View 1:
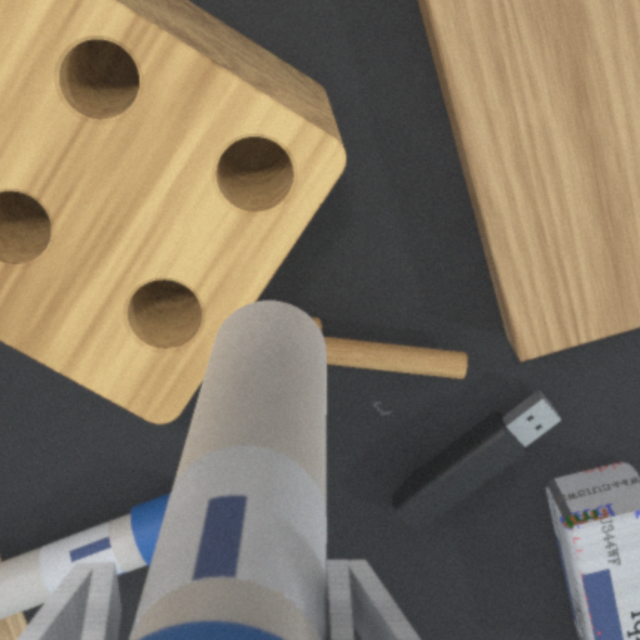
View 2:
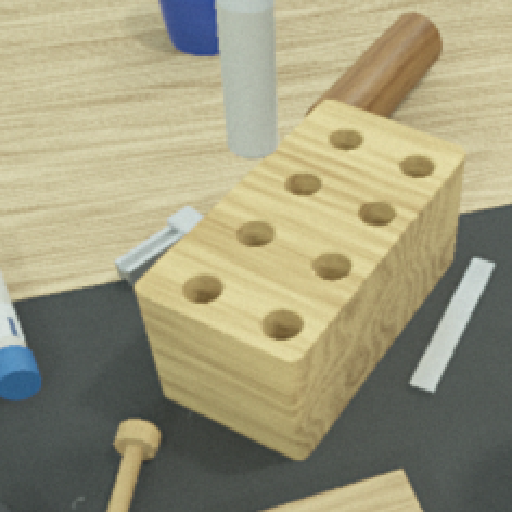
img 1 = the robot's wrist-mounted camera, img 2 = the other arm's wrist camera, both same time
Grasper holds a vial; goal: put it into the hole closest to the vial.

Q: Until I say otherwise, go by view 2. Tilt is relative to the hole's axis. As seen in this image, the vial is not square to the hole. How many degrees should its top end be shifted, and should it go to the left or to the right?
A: 2.7 degrees, to the left

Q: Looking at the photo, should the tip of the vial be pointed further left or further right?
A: It should be pointed further right.

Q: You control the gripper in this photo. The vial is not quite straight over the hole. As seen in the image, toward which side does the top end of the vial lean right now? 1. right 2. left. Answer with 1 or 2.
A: 1

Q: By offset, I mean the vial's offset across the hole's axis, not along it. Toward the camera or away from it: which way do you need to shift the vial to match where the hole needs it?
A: Away

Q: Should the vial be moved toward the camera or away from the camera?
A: away from the camera

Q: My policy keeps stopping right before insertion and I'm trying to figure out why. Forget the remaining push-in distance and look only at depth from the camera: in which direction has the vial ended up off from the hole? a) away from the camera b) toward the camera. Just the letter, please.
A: b

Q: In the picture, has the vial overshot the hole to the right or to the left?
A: It has overshot to the left.

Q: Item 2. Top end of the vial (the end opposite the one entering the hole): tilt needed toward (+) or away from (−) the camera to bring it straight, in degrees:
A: 3.3°

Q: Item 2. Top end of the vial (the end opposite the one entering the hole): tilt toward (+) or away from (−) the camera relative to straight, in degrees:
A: -3.3°
